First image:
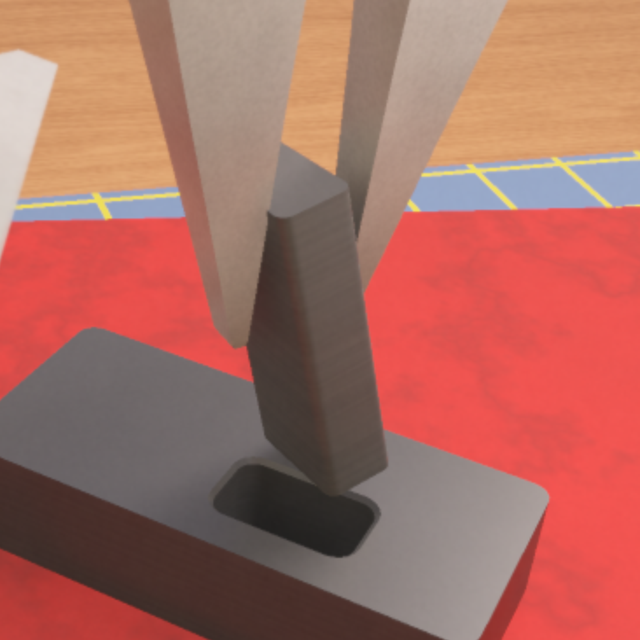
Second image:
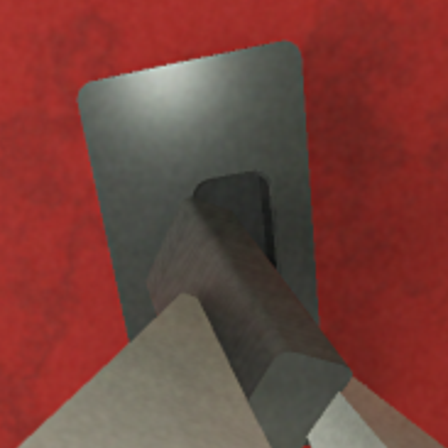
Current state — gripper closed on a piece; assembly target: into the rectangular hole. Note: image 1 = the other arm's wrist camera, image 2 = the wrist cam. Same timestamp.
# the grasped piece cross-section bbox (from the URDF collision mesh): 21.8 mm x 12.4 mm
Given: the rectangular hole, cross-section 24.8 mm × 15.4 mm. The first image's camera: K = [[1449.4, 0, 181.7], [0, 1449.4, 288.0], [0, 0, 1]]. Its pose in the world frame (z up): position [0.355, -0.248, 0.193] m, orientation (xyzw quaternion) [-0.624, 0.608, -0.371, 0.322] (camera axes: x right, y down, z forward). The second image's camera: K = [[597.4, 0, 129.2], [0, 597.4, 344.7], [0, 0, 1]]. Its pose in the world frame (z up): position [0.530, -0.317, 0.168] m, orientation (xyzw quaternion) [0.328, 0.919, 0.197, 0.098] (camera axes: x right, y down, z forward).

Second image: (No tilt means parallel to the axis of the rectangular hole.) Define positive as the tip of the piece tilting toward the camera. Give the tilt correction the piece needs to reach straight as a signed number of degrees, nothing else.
-13
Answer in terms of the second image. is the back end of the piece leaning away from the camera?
yes
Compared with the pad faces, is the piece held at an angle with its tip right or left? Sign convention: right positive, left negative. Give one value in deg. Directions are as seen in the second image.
-13
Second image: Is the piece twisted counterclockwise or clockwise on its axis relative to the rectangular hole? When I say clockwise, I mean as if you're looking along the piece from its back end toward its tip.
Clockwise
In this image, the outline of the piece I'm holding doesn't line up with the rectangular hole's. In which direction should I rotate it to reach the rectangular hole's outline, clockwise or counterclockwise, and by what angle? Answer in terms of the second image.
Counterclockwise, 32°.
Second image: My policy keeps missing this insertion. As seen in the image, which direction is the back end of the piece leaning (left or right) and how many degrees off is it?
Right, 8 degrees
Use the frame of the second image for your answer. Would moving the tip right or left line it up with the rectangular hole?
Right
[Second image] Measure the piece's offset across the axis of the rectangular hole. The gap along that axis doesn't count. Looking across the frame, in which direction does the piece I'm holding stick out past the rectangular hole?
To the left.
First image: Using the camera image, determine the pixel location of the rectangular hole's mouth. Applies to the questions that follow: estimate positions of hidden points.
(294, 505)
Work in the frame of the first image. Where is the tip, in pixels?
(325, 448)
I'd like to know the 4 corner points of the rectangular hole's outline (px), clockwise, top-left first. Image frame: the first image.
(247, 454), (382, 506), (346, 559), (205, 503)
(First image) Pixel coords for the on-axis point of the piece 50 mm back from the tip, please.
(280, 195)
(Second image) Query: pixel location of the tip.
(189, 250)
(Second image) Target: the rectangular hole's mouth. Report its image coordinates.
(237, 236)
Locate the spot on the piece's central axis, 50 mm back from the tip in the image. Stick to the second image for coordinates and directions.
(270, 405)
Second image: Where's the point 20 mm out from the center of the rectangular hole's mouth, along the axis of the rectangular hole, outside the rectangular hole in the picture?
(249, 265)
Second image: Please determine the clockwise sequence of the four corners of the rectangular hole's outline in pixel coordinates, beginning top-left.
(193, 185), (268, 171), (278, 284), (209, 296)
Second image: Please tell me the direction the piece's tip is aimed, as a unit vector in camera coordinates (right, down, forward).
[-0.15, -0.57, 0.81]
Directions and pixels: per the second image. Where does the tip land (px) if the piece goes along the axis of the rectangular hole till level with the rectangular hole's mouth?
(188, 244)
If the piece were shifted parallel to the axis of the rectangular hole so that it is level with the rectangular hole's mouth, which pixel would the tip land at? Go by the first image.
(321, 471)
